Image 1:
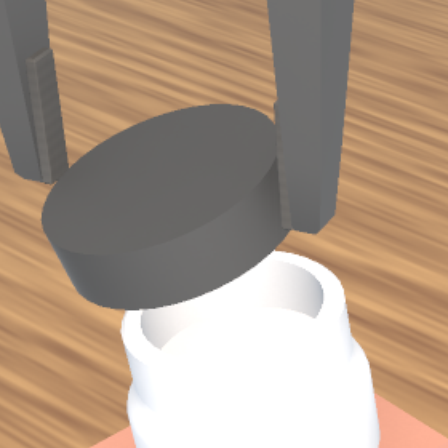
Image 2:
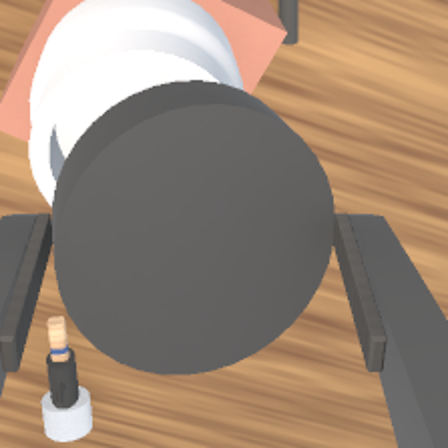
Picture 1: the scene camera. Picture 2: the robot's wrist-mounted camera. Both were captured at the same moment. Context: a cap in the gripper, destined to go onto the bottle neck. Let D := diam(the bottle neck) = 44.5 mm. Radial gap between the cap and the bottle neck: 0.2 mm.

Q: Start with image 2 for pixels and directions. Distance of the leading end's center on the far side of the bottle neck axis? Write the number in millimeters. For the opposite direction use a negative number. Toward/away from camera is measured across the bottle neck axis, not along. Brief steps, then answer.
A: Image 2: leading end at (183, 204), bottle neck at (138, 153)
Image 1: leading end at (186, 231), bottle neck at (232, 307)
Let g be the gap along the axis, d the offset away from image 2's camera, and s the offset to the right in image 2
s ≈ 8.1 mm
In image 2 it looks 9.6 mm out along the axis: 0.51 g + 0.86 d - 0.05 s = 9.6
In image 1 it looks 16.2 mm out along the axis: 0.85 g + 0.46 d + 0.27 s = 16.2
Solving: g = 15.0 mm, d = 2.7 mm
So: 2.7

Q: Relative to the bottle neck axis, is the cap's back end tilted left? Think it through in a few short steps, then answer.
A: Leading end at (183, 204)
10 mm back along its center line: (196, 232)
If it were straight, that would be at (187, 239)
The difference has a component of 9.4 px right
At about 5.83 px/mm, that's 9.4 / 5.83 = 1.6 mm
Its back end leans asin(1.6 / 10) = 9° that way, so its leading end points left
So: no

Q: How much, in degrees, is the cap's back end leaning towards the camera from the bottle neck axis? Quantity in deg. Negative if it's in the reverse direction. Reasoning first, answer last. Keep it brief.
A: Leading end at (183, 204)
10 mm back along its center line: (196, 232)
If it were straight, that would be at (187, 239)
The difference has a component of 6.0 px closer to the camera
At about 4.97 px/mm, that's 6.0 / 4.97 = 1.2 mm
Its back end leans asin(1.2 / 10) = 7° that way, so its leading end points farther from the camera
So: 7
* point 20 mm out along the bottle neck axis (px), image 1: (214, 220)
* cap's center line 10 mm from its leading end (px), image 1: (167, 190)
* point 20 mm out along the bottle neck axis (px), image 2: (139, 212)
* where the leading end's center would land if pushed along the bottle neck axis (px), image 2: (178, 160)
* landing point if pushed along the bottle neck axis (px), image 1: (201, 296)
